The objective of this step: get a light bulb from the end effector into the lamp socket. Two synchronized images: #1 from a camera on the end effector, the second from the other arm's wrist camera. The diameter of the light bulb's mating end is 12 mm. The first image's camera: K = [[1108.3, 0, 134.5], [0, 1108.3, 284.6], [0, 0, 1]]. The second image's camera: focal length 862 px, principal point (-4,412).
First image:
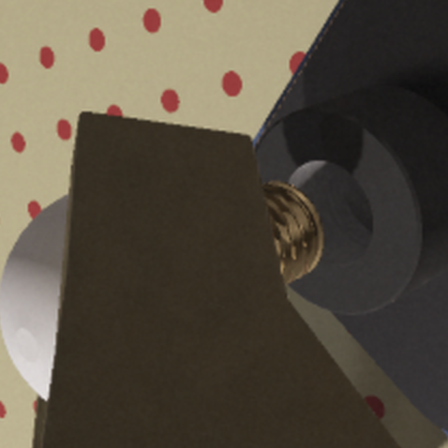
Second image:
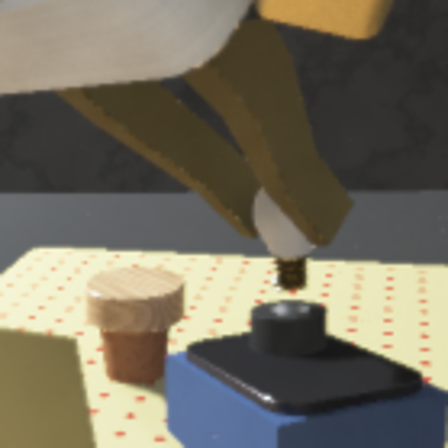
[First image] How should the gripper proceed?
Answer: It's lined up and straight, so guide it straight in.
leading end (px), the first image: (286,228)
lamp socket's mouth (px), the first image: (327,214)
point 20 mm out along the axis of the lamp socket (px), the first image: (215,265)
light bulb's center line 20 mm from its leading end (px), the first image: (166,282)
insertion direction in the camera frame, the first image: [0.72, -0.32, 0.61]
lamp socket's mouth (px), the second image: (288,308)
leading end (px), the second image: (289,288)
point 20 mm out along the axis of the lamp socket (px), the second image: (289,251)
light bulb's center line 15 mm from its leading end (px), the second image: (290,244)
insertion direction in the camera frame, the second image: [0.10, 0.93, 0.35]
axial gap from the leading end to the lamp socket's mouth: 7.4 mm
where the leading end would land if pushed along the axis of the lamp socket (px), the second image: (289,308)
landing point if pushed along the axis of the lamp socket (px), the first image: (325,211)
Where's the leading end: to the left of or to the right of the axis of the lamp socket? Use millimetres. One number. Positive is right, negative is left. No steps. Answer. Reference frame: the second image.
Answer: 0.5
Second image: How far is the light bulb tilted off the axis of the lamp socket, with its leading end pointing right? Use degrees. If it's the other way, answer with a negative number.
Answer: 0
